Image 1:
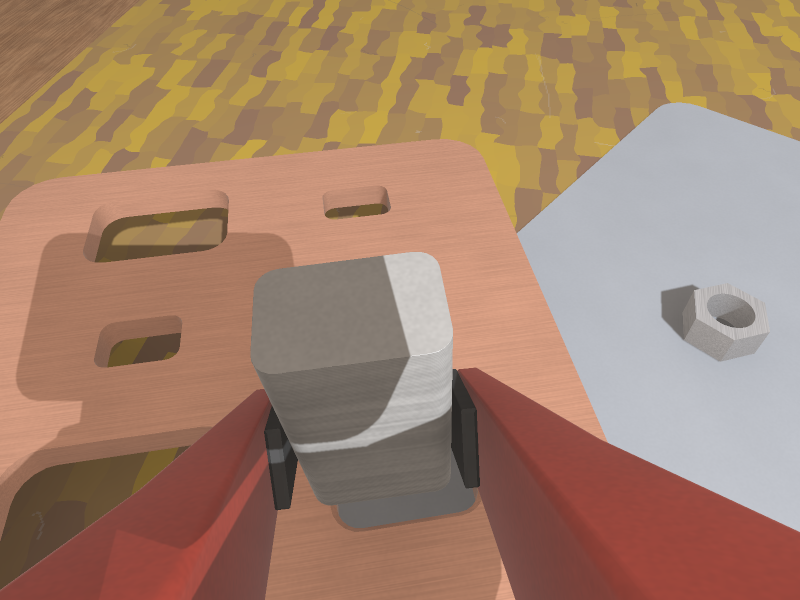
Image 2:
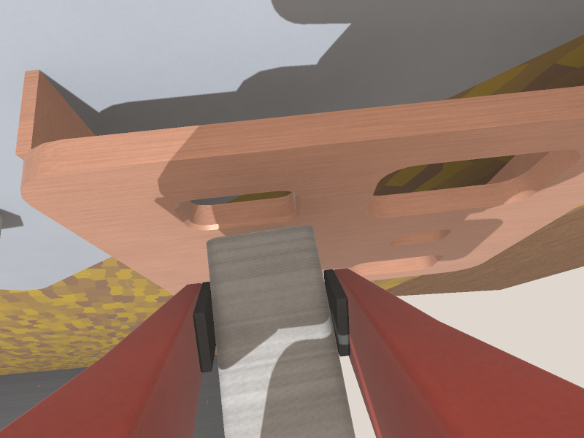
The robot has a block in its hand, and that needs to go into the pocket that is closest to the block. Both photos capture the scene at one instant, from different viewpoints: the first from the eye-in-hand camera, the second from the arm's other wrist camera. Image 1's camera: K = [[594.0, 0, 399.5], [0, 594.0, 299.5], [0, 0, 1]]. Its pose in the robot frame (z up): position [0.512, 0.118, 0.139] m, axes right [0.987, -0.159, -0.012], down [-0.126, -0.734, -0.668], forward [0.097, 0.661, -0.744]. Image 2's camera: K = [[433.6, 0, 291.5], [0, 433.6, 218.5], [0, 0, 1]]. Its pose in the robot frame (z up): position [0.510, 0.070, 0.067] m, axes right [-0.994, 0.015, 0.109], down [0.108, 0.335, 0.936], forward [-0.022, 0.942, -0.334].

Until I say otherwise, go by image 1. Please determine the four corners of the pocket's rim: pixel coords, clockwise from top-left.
(330, 436), (460, 417), (483, 505), (338, 529)

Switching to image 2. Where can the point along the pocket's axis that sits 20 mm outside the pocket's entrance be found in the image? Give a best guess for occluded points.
(246, 290)

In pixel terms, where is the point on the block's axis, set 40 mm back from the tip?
(287, 421)

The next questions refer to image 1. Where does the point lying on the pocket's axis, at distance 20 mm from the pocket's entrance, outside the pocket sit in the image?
(402, 418)

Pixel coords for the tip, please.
(379, 454)

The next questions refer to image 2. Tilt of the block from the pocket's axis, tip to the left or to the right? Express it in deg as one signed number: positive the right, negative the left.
-3.0

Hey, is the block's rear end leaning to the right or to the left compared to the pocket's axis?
right

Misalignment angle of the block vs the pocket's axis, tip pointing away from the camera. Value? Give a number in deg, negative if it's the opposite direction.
3.3

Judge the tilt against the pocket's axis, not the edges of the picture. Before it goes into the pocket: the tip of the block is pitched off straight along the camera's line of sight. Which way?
Away from the lens

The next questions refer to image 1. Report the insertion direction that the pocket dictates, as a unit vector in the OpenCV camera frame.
[0.01, 0.67, 0.74]

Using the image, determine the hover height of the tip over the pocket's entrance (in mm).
8.9 mm

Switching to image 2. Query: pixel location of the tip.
(261, 243)

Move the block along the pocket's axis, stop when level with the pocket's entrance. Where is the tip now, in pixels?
(258, 209)

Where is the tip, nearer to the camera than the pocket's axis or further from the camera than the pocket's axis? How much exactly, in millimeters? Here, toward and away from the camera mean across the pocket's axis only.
nearer, 0.8 mm

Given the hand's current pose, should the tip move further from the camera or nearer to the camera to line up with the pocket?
further

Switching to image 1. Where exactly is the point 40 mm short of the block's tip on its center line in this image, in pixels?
(354, 331)

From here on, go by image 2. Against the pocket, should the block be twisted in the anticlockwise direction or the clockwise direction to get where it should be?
anticlockwise

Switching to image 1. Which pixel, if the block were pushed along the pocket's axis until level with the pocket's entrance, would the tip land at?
(381, 475)

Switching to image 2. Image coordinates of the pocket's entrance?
(240, 212)

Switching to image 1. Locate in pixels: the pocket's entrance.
(403, 469)

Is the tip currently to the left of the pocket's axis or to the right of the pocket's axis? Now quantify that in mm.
left, 4.5 mm

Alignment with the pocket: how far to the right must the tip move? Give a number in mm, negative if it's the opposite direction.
4.5

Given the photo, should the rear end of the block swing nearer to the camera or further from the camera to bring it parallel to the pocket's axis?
further
